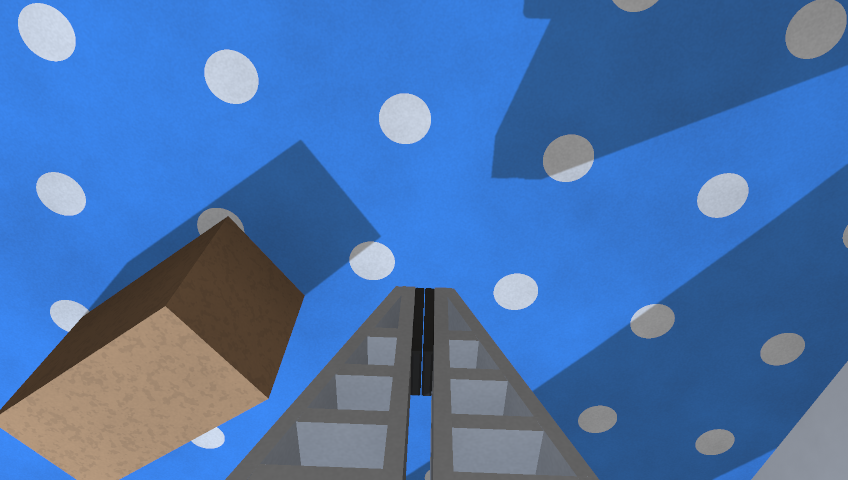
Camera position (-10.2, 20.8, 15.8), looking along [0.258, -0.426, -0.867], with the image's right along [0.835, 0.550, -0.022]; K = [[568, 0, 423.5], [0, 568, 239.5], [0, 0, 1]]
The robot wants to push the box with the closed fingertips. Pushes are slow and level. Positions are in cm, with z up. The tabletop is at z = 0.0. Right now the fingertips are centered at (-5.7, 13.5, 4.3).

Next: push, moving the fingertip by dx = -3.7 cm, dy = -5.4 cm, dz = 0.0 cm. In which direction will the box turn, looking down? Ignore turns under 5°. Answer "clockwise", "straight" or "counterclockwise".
straight

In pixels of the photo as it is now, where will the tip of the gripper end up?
(202, 377)

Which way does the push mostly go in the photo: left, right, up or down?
left

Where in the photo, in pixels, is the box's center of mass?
(162, 352)

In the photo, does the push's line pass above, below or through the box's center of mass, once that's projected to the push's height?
Through it

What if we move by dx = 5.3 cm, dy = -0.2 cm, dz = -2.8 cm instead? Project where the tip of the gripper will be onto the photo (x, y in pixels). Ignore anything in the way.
(562, 333)

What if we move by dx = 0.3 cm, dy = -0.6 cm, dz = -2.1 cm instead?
(425, 282)

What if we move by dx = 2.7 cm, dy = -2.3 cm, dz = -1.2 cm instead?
(458, 377)

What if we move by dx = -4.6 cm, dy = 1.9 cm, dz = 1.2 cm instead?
(278, 173)

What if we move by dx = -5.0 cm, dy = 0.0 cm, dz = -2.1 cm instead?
(266, 172)

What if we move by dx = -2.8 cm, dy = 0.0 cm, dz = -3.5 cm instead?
(347, 192)

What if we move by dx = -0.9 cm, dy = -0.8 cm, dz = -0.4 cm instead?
(379, 304)

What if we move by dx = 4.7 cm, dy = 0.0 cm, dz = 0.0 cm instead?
(569, 387)
